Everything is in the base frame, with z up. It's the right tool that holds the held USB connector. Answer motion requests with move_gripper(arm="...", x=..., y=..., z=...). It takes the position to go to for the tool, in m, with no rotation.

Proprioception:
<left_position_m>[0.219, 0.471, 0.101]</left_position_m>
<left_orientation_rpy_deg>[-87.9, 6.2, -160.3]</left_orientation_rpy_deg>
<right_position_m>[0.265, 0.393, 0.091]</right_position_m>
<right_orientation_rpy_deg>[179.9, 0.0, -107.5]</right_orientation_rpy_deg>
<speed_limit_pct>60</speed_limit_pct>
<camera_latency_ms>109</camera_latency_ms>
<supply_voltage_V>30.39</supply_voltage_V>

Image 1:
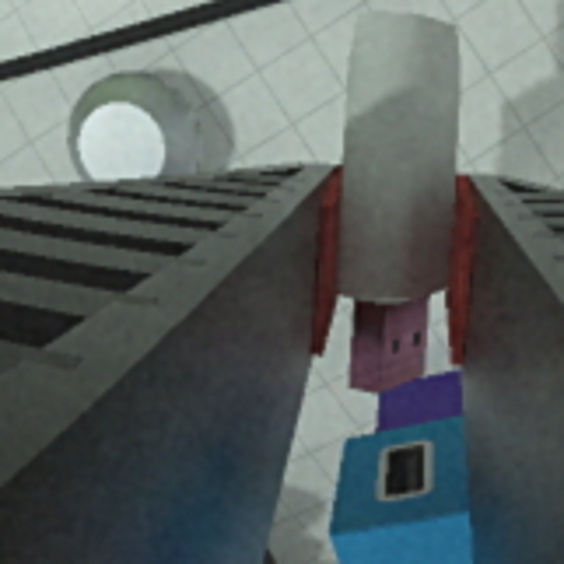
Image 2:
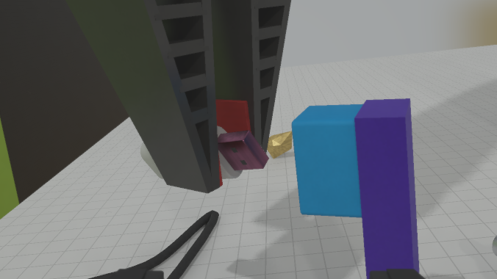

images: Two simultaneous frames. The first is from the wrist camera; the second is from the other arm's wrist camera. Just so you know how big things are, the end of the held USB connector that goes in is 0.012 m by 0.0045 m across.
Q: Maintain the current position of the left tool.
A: move_gripper(arm="left", x=0.219, y=0.471, z=0.101)
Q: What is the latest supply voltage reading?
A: 30.39 V
